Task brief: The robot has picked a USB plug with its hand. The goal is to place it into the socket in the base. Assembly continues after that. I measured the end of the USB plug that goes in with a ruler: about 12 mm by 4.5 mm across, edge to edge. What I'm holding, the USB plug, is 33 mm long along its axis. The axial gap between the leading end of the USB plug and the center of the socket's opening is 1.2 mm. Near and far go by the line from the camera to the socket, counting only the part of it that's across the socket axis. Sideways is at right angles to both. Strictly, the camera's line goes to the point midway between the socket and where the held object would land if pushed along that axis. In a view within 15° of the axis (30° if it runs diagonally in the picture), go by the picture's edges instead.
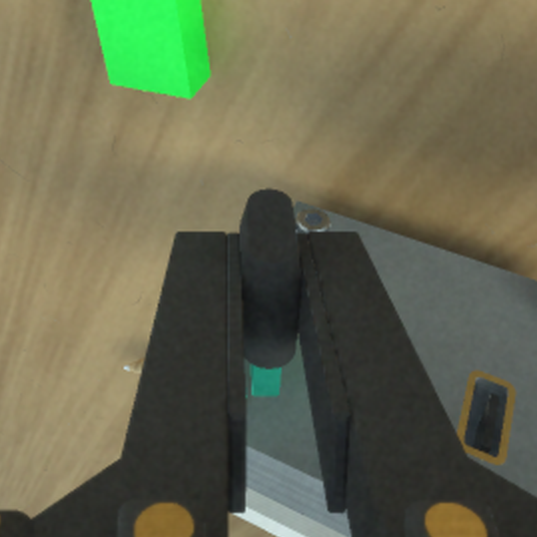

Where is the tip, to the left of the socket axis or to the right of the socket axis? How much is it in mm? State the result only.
Left, 36.0 mm
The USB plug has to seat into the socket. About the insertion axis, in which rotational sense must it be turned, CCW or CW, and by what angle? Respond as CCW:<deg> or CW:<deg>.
CW:25
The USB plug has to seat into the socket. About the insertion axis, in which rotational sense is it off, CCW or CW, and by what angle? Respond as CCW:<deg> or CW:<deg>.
CCW:25
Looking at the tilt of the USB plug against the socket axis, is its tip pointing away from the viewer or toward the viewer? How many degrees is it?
Toward, 1 degree
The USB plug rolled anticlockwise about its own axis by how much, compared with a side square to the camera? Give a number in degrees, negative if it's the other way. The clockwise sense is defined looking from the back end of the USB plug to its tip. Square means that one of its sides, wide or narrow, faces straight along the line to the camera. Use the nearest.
+5
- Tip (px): (263, 363)
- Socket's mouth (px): (486, 415)
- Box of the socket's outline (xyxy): [462, 375, 508, 458]
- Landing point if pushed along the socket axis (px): (263, 367)
